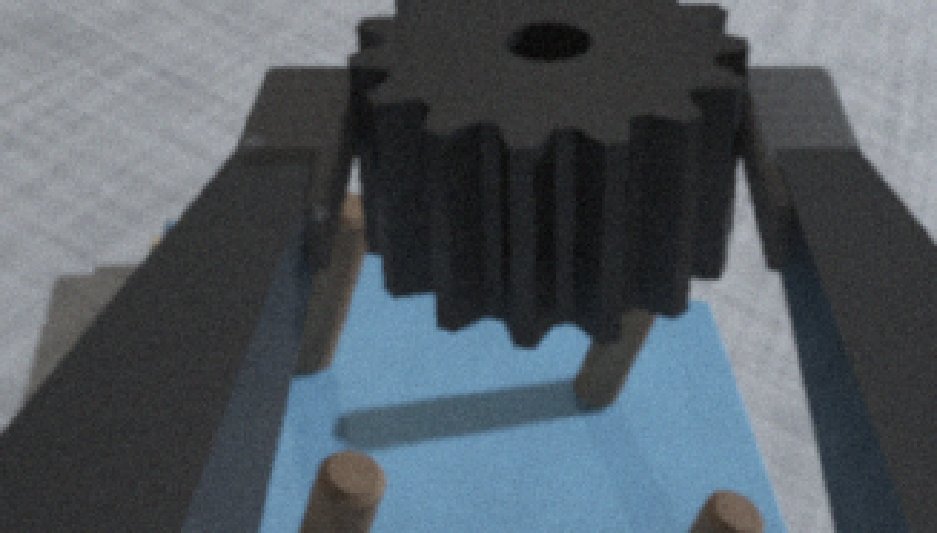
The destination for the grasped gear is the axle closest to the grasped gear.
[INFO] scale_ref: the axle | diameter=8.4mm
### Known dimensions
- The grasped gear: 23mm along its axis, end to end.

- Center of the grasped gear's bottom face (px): (548, 227)
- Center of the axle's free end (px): (354, 471)
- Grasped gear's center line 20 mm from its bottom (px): (548, 64)
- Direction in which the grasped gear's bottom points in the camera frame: [0.00, 0.85, 0.53]
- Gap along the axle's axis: 36.9 mm
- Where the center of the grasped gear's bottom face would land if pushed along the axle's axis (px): (457, 452)
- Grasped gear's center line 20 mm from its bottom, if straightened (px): (609, 76)
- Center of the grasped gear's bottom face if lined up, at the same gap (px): (434, 236)
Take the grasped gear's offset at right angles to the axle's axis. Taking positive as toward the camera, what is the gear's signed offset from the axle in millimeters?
-8.5 mm
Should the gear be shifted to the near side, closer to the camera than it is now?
Yes
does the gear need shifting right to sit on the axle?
no
